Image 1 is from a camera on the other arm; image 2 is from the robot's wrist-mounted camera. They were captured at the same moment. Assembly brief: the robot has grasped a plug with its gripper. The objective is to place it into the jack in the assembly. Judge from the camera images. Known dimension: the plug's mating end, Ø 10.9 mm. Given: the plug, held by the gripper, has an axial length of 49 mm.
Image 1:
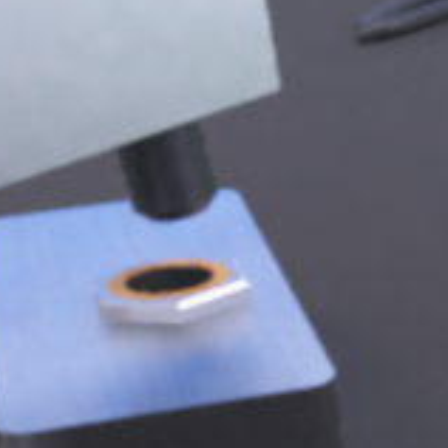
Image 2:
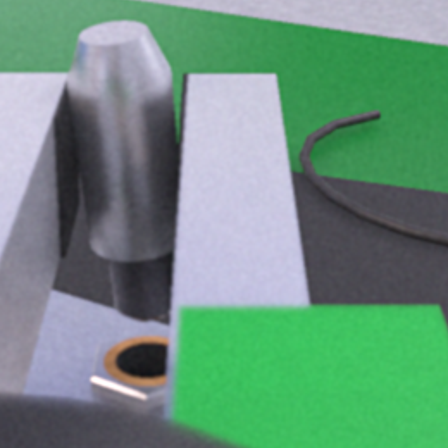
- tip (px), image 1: x=179, y=212
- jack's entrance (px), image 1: x=169, y=279
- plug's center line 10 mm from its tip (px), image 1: x=158, y=135
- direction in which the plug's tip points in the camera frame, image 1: [0.17, 0.91, 0.38]
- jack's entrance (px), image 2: x=148, y=360
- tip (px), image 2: x=148, y=308
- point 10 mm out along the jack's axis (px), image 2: x=148, y=306
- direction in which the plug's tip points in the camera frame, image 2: [0.08, 0.93, 0.35]
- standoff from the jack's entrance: 7.9 mm
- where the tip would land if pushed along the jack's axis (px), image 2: x=148, y=350
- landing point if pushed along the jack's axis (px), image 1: x=187, y=273
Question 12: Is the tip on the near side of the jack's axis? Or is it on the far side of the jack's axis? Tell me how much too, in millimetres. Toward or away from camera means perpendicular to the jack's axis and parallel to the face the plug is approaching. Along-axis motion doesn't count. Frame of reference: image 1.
1.7 mm to the far side
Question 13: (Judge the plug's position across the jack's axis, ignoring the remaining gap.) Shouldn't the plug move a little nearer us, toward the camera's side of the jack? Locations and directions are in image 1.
Yes
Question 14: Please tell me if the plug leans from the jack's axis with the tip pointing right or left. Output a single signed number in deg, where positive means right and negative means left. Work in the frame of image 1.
7
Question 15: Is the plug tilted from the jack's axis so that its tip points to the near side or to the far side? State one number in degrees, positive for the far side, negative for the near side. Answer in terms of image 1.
-2
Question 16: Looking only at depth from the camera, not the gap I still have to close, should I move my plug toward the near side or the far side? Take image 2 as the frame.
Toward the near side.
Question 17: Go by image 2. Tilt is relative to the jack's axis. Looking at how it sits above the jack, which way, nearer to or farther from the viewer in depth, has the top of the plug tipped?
Toward the viewer
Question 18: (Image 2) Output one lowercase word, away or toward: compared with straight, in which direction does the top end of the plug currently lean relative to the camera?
toward
